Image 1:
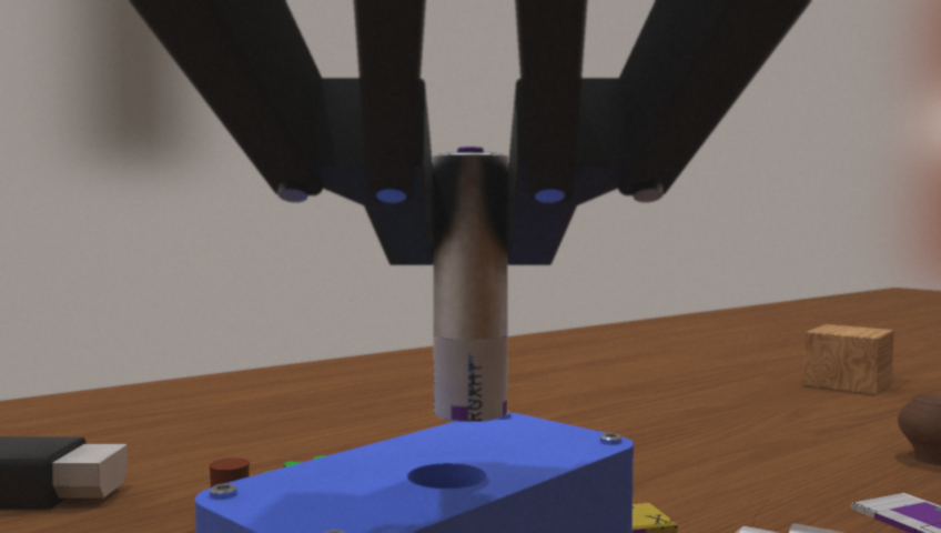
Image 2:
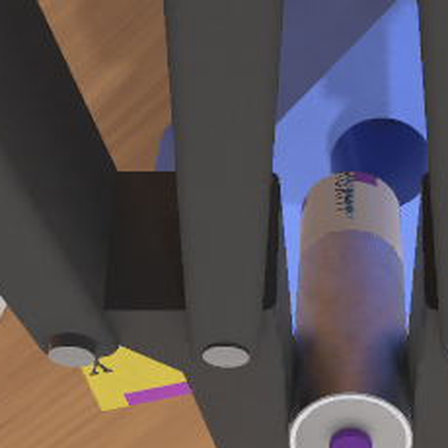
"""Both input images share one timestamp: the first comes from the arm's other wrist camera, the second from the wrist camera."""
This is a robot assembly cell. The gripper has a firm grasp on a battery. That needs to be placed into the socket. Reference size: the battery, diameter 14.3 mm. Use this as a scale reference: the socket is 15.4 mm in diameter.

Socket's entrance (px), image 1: x=447, y=475
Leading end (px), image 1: x=470, y=413
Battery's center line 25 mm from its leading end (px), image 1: x=470, y=285
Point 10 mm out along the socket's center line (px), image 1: x=446, y=424
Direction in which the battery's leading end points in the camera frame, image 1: [0.00, 1.00, 0.07]
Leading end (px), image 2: x=350, y=213
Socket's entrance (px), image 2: x=381, y=165
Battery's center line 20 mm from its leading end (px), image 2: x=350, y=293
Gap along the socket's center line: 12 mm
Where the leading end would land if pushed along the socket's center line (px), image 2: x=350, y=172
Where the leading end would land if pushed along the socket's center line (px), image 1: x=470, y=473
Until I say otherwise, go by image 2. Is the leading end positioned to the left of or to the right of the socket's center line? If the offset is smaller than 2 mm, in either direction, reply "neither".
Left
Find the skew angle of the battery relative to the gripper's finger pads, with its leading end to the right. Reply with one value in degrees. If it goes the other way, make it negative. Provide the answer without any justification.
0.0
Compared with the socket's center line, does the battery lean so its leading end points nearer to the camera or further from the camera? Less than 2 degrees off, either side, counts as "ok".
ok
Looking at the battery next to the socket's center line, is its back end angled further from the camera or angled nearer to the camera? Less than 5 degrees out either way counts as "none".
none
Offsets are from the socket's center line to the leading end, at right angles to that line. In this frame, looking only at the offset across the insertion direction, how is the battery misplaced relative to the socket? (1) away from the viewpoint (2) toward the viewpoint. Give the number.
1
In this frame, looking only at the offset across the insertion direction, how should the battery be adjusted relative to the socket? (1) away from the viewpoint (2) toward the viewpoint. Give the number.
2
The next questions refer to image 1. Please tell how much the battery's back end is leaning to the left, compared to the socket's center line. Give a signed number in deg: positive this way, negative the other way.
0.0
